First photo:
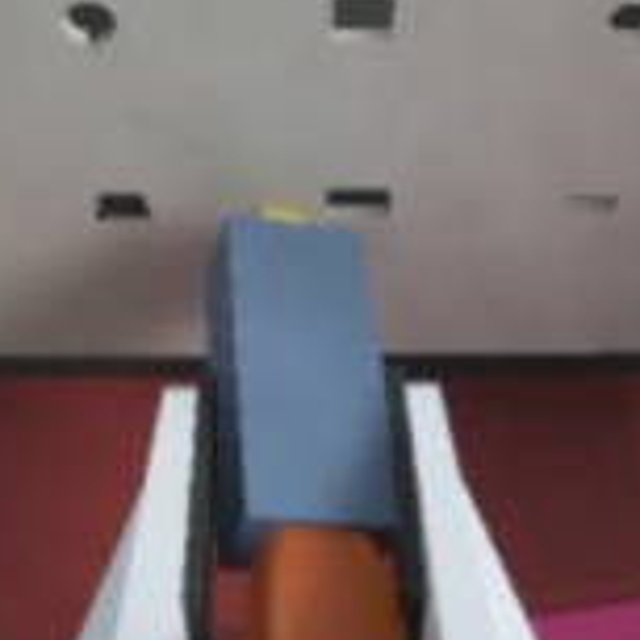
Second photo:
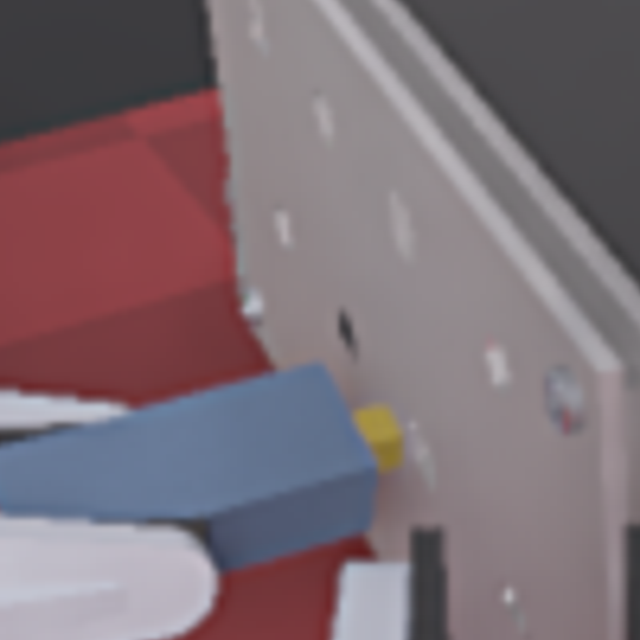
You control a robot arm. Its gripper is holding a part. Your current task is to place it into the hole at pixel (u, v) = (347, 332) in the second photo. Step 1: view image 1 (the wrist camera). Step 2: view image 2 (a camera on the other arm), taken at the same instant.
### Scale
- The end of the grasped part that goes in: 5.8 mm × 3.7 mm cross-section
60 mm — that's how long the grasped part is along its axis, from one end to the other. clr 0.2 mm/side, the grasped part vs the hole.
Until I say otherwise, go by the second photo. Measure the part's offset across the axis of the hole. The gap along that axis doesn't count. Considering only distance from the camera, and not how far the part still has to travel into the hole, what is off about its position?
It is too close to the camera
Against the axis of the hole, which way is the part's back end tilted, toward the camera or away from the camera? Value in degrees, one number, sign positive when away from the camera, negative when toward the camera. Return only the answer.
-5
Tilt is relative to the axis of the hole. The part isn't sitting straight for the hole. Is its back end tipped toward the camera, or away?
Toward
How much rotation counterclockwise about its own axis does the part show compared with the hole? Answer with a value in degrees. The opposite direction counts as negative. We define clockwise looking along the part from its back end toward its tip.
-18
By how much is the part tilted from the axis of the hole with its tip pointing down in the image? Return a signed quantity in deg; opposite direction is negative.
-2
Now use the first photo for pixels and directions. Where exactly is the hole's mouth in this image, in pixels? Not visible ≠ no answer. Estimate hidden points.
[122, 206]
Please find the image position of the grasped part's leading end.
[277, 219]
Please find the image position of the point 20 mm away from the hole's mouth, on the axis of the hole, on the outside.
[101, 361]
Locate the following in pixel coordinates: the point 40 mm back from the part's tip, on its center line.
[312, 560]
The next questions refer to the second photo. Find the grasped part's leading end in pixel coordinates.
[394, 431]
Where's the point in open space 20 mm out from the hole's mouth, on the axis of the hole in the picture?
[156, 377]
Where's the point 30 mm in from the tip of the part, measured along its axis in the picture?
[96, 515]
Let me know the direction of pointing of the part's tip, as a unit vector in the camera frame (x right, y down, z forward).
[0.90, -0.25, 0.34]
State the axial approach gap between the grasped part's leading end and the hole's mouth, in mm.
0.3 mm
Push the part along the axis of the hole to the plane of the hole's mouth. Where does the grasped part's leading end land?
[397, 430]
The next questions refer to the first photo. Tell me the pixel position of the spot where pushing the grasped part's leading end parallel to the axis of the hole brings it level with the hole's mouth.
[277, 217]
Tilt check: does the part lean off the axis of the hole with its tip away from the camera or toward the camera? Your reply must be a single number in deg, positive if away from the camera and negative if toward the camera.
2
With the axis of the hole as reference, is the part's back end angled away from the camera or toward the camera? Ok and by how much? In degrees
Toward, 2°
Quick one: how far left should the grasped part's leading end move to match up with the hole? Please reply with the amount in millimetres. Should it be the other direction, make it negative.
16.3
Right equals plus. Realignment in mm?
-16.3 mm
